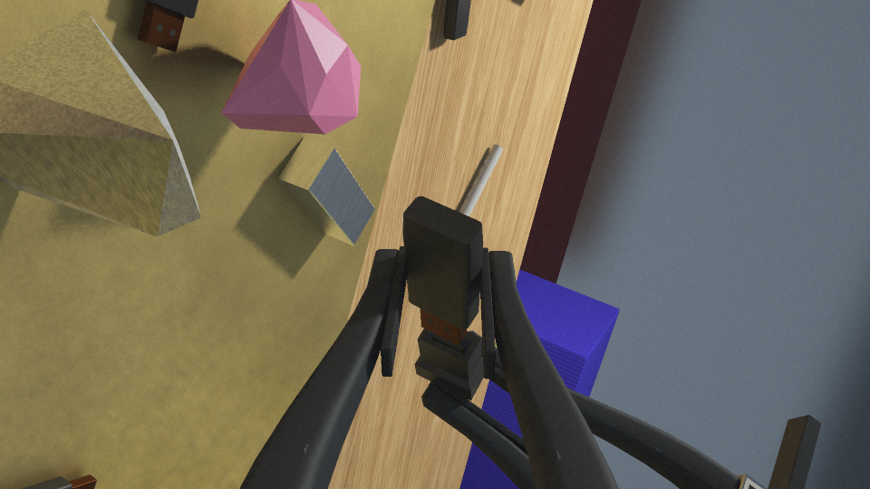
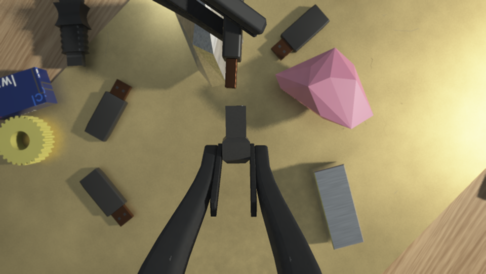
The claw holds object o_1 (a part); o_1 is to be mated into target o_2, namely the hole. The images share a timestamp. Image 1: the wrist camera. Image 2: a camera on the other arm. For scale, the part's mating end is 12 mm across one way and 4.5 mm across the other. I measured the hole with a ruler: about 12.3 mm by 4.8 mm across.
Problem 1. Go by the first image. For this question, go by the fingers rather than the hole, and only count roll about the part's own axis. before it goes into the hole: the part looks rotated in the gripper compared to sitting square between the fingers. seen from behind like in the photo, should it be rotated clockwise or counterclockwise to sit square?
counterclockwise

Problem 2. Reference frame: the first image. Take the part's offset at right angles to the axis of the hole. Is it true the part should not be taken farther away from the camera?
No

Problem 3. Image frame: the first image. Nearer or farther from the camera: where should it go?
farther

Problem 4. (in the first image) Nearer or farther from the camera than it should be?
nearer

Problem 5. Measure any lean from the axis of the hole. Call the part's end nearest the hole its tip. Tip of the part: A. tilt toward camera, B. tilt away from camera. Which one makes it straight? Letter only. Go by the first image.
B

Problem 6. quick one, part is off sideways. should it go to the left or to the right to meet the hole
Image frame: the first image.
to the right

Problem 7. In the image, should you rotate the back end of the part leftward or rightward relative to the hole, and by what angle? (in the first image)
Leftward, 2°

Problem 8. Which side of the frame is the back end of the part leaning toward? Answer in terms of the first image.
Right

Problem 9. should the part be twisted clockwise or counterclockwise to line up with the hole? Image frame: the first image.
counterclockwise

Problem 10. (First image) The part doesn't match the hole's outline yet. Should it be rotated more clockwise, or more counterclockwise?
It should be rotated more counterclockwise.
